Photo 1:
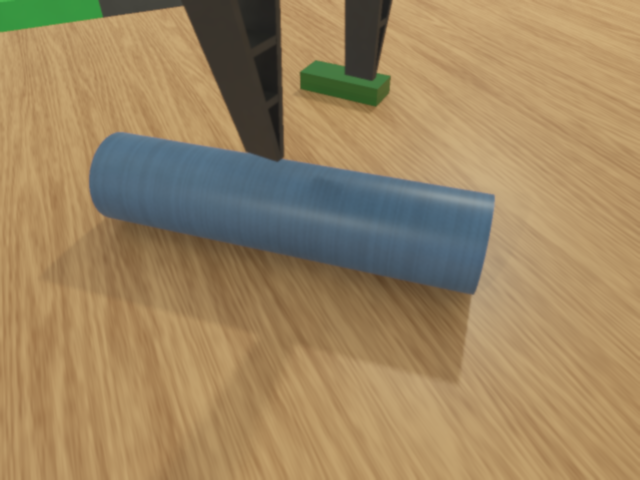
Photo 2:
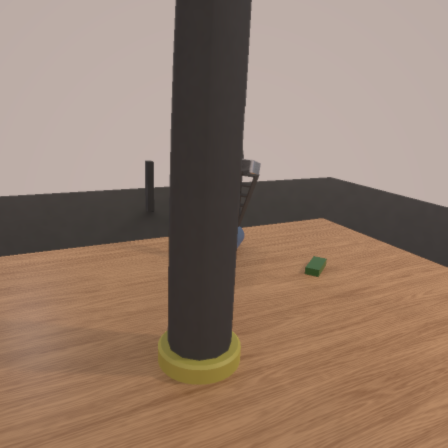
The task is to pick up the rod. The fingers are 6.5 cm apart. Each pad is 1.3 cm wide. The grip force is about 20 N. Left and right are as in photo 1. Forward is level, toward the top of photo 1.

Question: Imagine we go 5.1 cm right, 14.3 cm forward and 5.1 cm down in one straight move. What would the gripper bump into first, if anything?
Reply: Nothing
